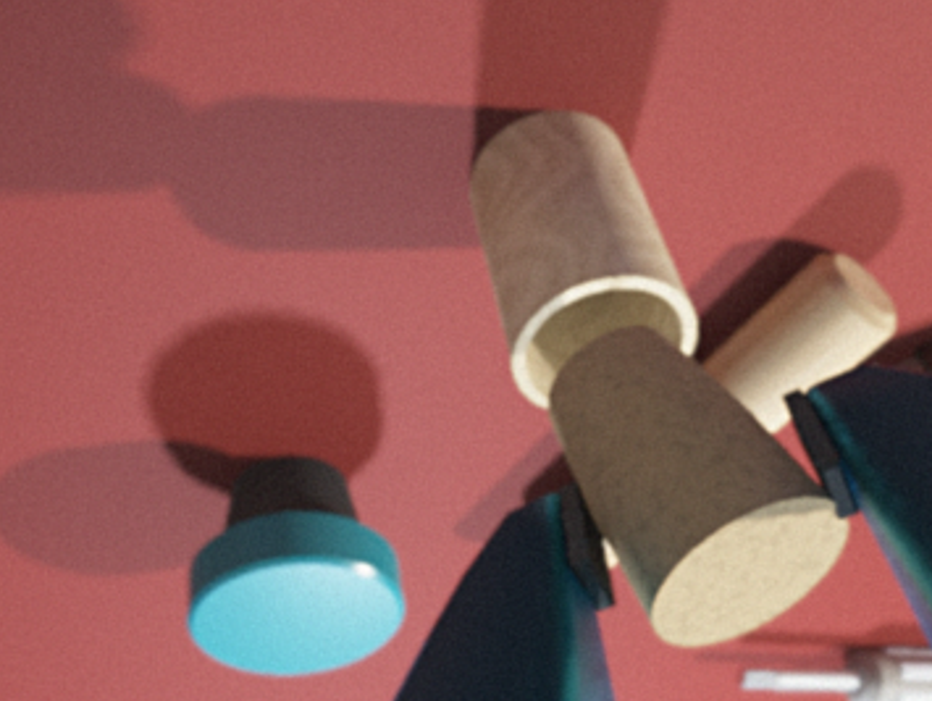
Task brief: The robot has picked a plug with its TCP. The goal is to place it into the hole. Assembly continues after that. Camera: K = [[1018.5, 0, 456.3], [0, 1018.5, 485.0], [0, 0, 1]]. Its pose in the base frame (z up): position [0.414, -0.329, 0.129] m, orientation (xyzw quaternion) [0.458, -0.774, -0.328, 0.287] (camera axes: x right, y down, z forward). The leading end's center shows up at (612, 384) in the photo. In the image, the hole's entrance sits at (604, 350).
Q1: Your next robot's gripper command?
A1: Swing the plug's tail end 13° to the left, pivoting on its leading end. Move the plug 0.66 cm further from the camera. Then push it straight in.

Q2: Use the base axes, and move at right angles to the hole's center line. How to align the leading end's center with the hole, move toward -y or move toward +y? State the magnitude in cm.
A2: 0.02 cm +y

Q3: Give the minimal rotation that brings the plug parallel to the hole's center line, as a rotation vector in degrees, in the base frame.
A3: [-13, 2, 0]

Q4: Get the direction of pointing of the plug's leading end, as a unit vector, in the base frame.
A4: [0.03, 0.22, -0.97]

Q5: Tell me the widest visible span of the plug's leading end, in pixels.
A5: 145

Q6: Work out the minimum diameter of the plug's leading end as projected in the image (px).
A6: 91

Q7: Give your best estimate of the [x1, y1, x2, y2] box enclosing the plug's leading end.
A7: [547, 325, 676, 438]

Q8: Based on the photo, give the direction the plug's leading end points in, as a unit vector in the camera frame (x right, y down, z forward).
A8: [-0.35, -0.69, 0.63]

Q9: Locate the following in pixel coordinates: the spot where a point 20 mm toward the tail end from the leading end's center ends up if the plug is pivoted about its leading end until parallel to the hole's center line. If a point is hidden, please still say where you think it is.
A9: (657, 520)

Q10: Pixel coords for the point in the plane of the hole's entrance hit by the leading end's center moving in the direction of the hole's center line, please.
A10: (589, 316)
